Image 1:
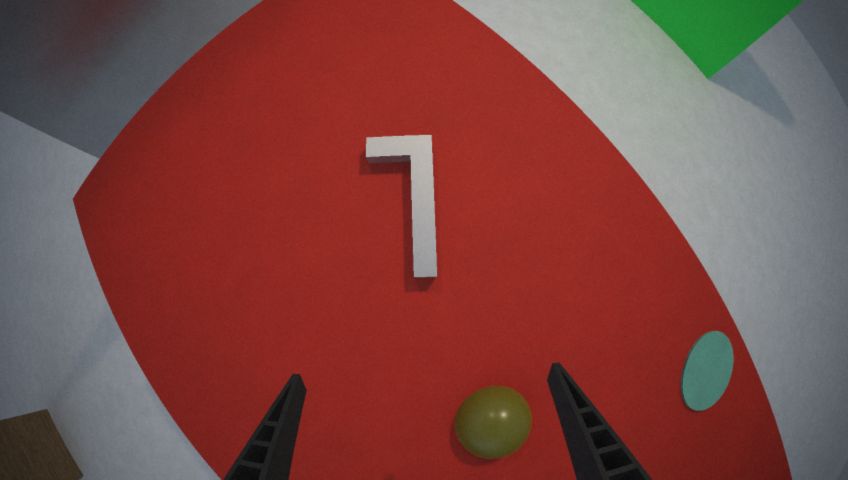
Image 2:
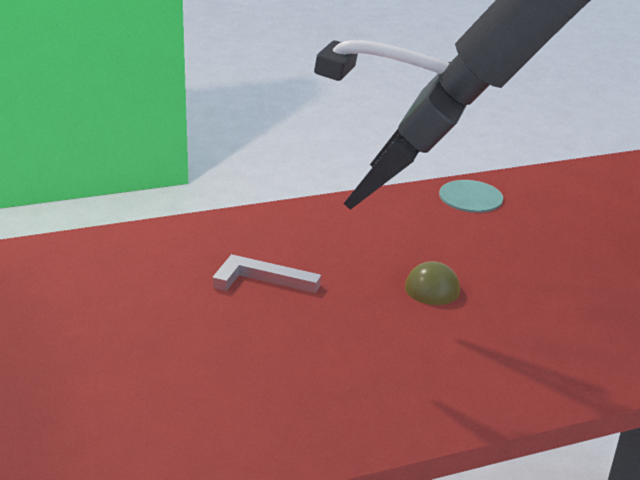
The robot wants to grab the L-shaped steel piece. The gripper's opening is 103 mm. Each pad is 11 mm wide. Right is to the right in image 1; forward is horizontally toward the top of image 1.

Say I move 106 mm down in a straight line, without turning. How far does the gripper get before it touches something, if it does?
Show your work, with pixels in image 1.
Path of the gripper's tip: (426, 383) to (424, 341)
Height above the table: 161 mm to 55 mm
Nothing is in the way.
Answer: All the way
